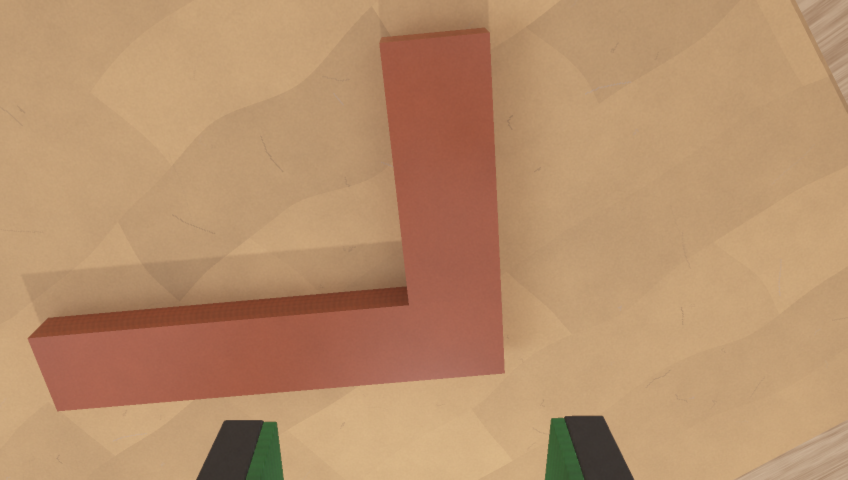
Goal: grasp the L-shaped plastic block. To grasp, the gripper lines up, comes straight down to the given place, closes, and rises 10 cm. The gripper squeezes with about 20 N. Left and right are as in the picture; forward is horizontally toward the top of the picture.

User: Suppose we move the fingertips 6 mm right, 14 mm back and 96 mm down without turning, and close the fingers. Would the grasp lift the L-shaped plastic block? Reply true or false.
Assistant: false

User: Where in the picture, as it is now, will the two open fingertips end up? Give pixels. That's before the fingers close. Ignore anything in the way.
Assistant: (362, 278) and (503, 277)

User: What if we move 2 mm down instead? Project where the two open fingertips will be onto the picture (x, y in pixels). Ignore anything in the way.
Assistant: (285, 461) and (543, 458)
